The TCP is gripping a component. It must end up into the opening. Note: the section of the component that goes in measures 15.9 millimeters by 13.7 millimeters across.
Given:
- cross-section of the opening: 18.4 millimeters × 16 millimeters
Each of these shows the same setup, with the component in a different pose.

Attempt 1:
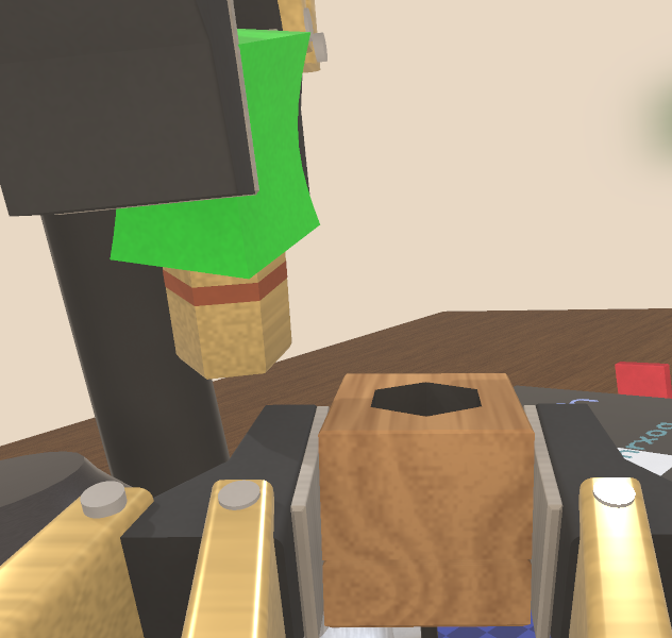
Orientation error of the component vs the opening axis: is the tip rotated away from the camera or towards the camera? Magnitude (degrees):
away, 17 degrees

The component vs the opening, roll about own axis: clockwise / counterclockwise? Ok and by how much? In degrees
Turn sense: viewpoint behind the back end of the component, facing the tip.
clockwise, 16 degrees

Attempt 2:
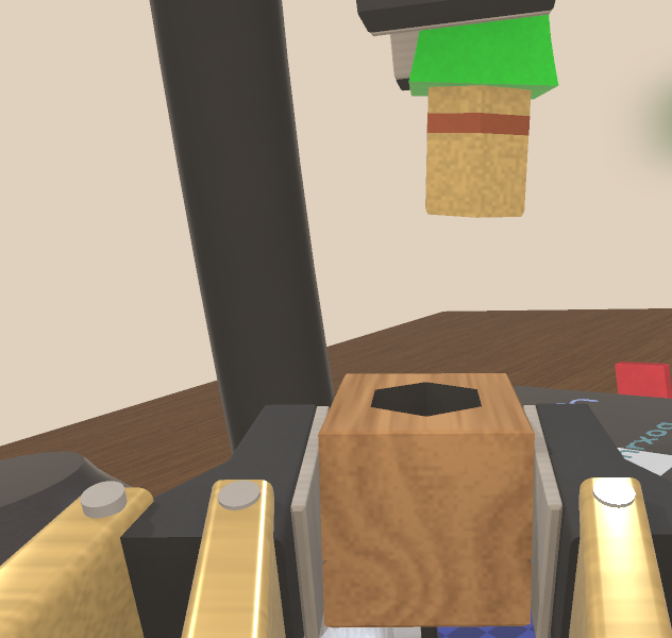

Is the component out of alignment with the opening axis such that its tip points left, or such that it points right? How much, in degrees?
left, 2 degrees

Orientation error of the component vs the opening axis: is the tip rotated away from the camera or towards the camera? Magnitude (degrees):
away, 3 degrees

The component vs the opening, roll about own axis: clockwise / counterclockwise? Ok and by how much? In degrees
0 degrees

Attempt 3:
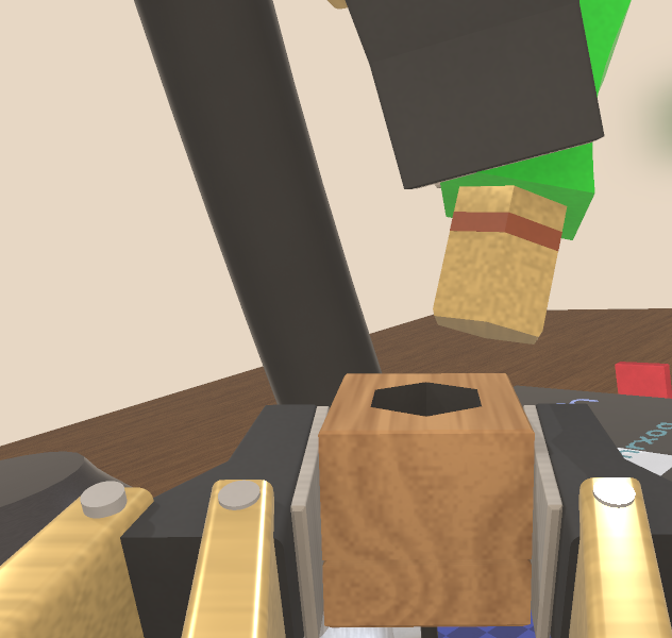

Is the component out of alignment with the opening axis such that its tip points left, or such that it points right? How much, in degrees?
left, 12 degrees

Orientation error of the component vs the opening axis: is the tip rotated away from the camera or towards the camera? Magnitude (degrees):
towards, 18 degrees

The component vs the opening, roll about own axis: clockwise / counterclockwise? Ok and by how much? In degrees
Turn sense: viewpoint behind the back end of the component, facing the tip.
clockwise, 7 degrees

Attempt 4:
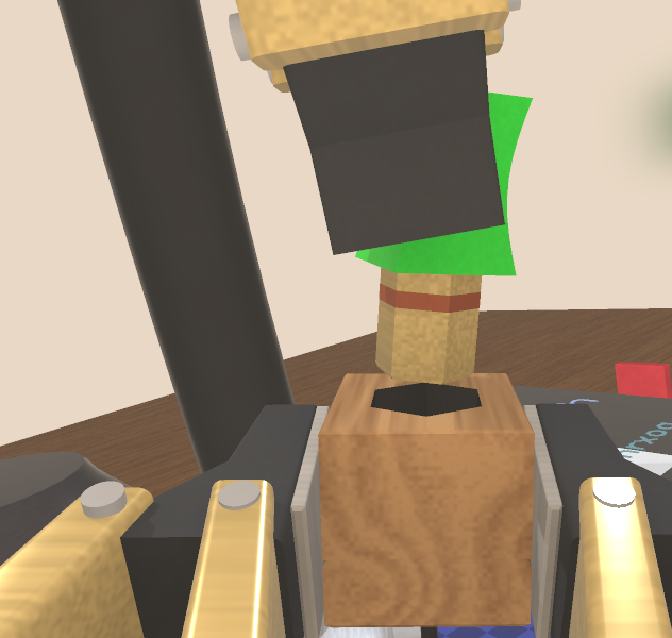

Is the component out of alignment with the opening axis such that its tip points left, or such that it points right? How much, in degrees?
left, 4 degrees

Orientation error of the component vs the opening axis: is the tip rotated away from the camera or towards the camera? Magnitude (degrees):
away, 1 degree

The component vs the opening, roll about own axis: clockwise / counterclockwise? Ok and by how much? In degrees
counterclockwise, 21 degrees

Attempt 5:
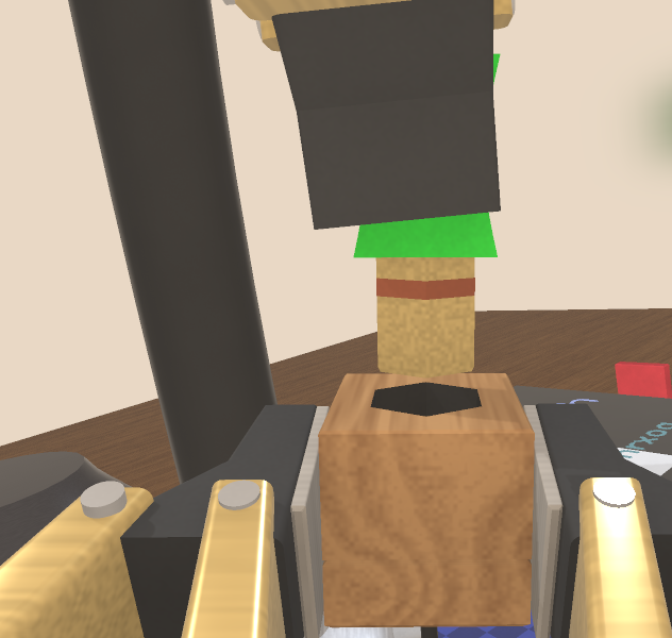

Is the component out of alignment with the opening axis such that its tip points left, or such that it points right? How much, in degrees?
0 degrees

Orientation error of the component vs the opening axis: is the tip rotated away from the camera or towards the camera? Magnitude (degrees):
0 degrees

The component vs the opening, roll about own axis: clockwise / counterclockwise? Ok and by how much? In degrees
0 degrees

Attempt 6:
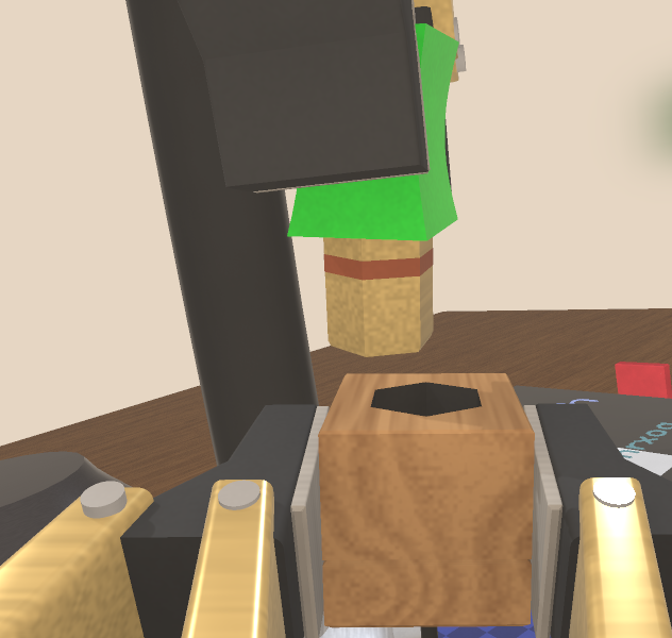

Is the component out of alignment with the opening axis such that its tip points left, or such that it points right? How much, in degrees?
0 degrees

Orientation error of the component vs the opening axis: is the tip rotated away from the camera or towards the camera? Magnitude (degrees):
away, 6 degrees

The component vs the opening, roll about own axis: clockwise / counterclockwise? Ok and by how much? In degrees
clockwise, 14 degrees

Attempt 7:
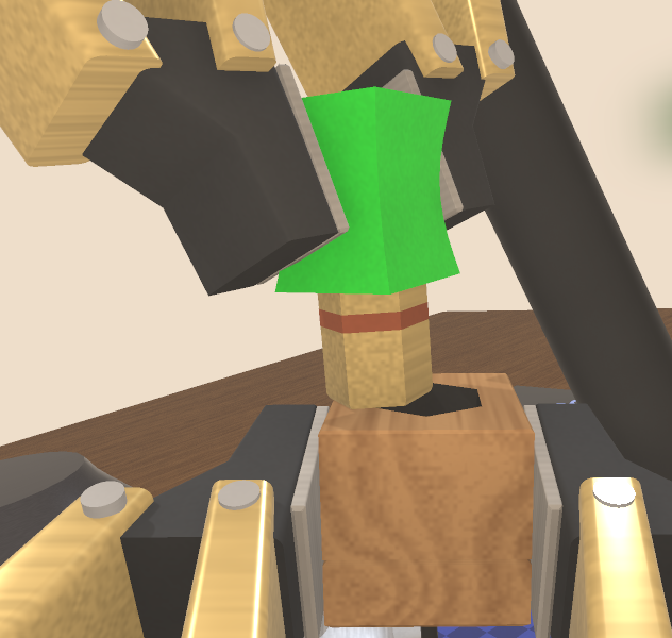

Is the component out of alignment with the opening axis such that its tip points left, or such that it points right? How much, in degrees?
right, 3 degrees

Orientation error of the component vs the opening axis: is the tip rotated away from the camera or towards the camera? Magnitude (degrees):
0 degrees

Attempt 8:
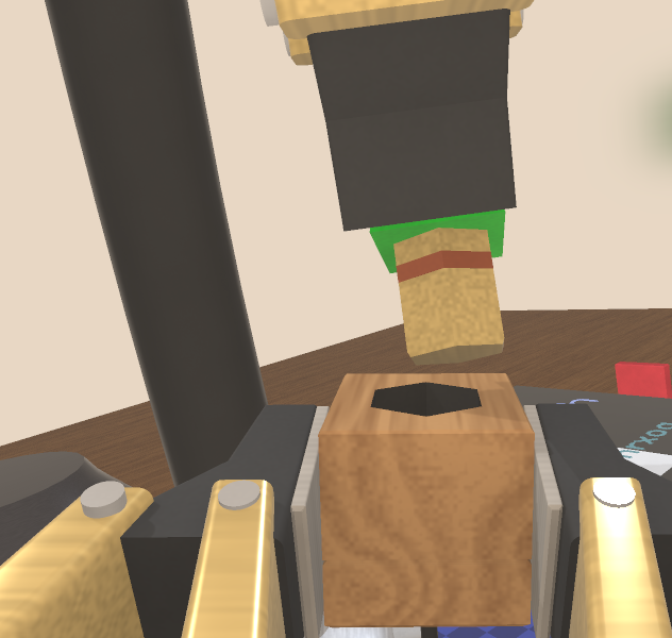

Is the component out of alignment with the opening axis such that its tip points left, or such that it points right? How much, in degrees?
right, 8 degrees

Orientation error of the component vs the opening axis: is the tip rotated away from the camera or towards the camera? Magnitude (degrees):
towards, 23 degrees

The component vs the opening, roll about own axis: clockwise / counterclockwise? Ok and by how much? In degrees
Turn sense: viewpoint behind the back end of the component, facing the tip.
clockwise, 4 degrees
